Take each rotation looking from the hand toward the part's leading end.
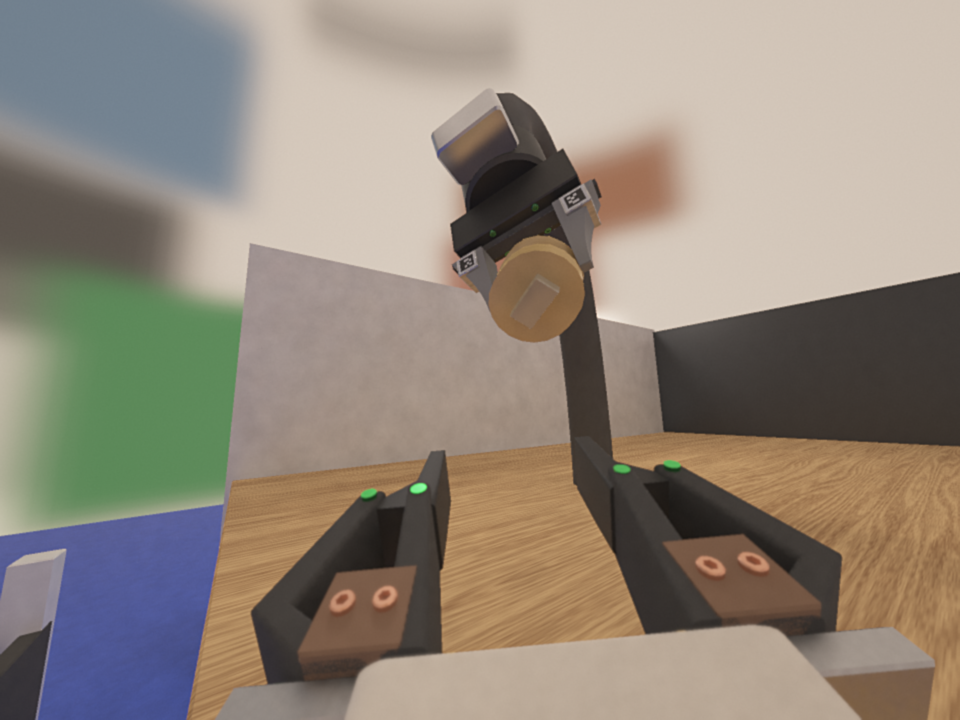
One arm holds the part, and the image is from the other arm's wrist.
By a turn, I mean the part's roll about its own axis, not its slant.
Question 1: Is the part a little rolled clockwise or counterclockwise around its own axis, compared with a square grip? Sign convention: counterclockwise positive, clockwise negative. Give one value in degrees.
-29
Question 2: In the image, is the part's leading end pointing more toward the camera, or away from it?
toward
